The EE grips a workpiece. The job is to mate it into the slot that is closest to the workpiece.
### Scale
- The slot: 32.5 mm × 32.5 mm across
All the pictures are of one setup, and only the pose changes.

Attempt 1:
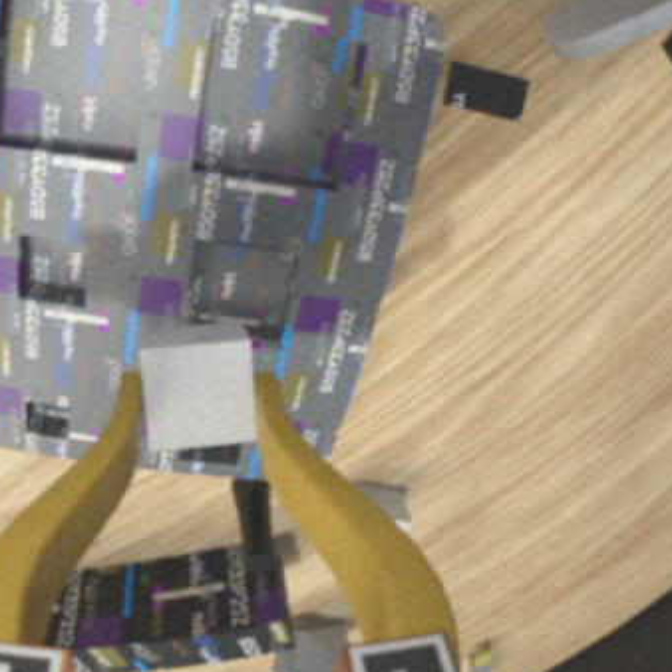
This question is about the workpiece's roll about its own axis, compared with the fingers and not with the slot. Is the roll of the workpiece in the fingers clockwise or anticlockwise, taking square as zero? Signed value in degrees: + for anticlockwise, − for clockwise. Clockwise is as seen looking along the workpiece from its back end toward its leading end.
4.6

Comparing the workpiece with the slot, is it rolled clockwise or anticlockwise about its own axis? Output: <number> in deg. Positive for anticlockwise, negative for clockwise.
12.3

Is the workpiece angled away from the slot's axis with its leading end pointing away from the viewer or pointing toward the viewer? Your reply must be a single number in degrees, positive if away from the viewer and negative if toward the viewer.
16.5

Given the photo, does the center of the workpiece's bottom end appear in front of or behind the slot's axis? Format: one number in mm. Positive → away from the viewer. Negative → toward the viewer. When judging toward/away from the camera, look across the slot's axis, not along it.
9.9

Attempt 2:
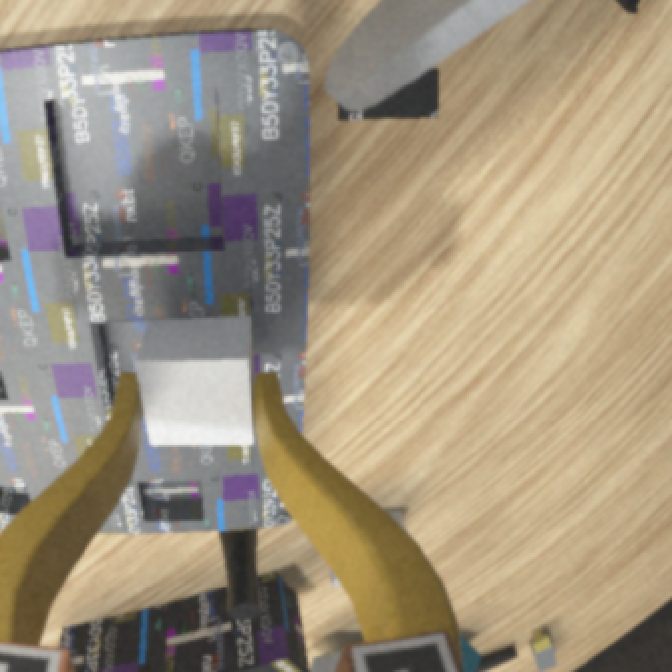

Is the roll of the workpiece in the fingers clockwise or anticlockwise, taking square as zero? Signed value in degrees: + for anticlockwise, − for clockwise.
6.4

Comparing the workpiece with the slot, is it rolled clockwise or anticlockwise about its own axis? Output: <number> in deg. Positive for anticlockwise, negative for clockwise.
2.8

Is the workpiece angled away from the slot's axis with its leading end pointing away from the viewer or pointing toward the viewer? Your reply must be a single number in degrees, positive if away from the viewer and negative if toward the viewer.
0.0

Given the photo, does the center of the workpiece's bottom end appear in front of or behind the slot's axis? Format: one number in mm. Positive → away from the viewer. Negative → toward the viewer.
-9.6

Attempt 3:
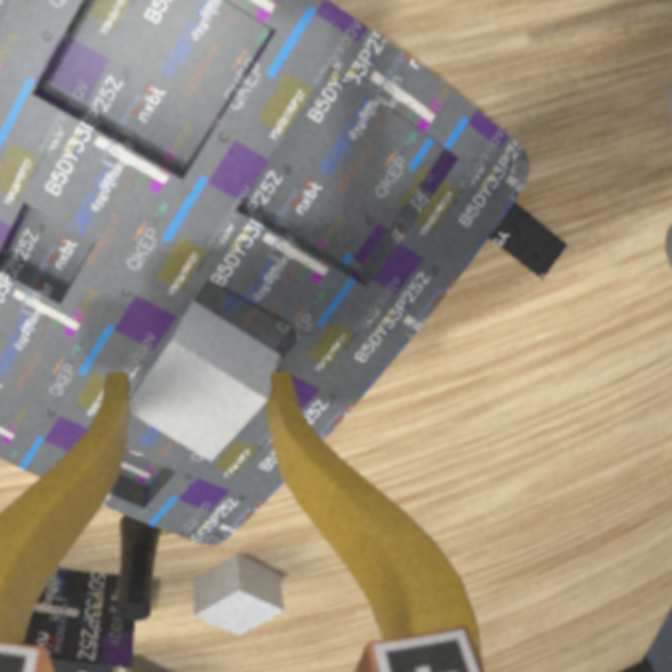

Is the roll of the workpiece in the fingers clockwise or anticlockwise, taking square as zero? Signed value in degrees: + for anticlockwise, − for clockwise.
-29.5

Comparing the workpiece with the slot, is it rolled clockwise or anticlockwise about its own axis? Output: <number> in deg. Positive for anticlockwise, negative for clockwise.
1.3

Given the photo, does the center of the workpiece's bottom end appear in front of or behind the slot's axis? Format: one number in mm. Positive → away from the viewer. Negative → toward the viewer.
-1.5

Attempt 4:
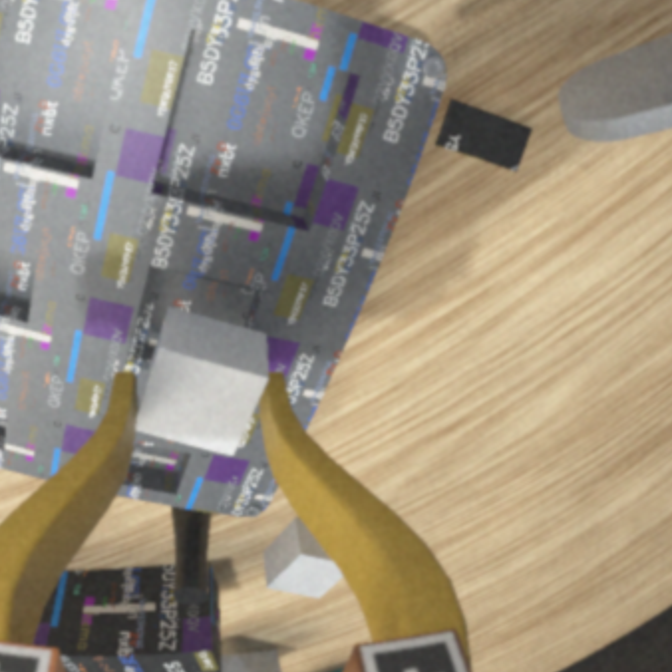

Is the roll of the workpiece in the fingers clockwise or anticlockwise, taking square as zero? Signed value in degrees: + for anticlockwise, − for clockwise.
-16.0

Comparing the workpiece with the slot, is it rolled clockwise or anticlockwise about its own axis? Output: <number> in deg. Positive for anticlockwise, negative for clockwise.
-1.9

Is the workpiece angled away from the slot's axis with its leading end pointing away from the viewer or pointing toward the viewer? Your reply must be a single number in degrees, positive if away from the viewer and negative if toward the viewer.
0.9

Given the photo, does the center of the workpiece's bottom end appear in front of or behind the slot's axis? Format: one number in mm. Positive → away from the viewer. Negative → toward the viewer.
4.0

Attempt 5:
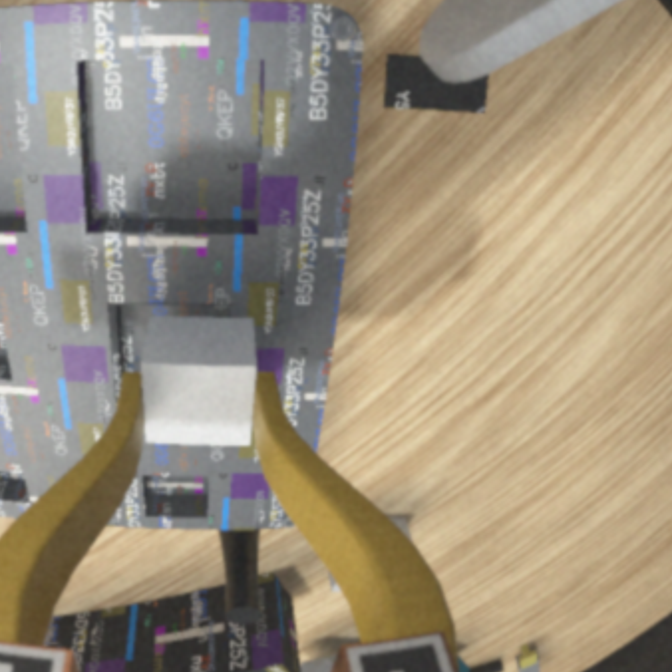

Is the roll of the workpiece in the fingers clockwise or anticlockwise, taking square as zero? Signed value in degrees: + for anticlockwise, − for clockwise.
0.1

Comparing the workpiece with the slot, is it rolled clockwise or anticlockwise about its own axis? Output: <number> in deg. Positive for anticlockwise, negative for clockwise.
0.0

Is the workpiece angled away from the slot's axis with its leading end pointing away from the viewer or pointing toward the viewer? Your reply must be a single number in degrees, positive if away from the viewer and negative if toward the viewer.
-3.3

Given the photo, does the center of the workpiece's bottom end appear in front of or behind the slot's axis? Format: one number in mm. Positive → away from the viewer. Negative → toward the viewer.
-1.1
